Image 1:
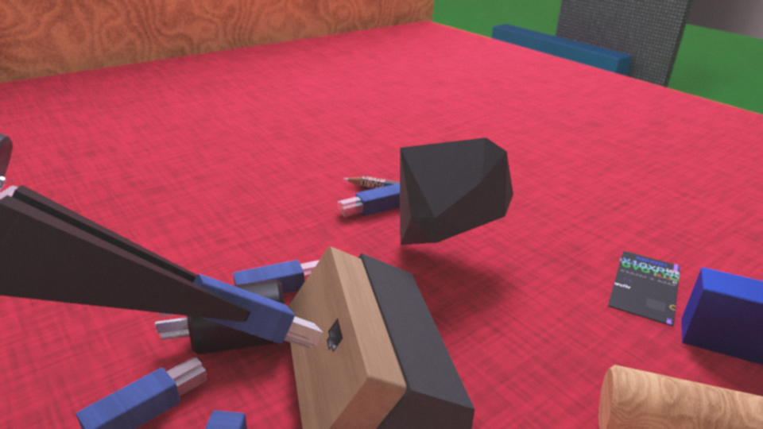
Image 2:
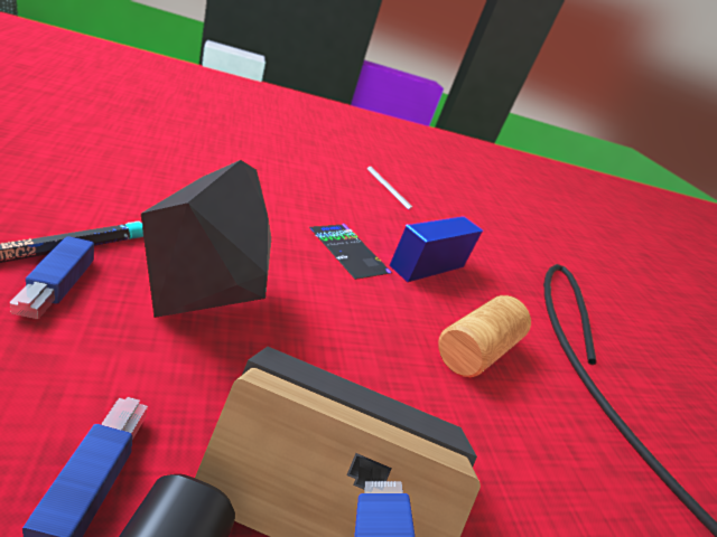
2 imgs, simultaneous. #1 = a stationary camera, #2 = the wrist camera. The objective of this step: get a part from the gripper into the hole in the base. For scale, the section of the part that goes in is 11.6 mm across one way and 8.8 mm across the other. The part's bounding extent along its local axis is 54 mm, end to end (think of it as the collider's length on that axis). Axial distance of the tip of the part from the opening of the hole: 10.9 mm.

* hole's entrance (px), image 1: [335, 334]
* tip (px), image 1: [315, 335]
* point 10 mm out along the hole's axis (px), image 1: [315, 328]
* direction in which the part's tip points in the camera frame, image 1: [0.81, 0.39, 0.44]
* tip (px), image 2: [383, 491]
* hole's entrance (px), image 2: [369, 471]
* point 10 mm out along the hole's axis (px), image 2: [368, 484]
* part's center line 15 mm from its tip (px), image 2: [384, 515]
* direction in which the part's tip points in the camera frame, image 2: [0.05, 0.04, 1.00]
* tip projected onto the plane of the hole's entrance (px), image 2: [383, 476]
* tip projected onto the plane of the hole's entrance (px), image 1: [337, 342]

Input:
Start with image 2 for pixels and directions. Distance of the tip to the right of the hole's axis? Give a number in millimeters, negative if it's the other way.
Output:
4.8

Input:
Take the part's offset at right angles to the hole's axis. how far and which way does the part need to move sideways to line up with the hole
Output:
4.8 mm left

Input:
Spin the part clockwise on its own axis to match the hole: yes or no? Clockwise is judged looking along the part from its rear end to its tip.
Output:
yes

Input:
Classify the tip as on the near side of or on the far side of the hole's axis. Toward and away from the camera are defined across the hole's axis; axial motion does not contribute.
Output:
far side

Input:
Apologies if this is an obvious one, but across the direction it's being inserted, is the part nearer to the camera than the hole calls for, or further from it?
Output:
further

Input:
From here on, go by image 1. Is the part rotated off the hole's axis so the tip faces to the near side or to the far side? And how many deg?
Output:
0.2° to the near side
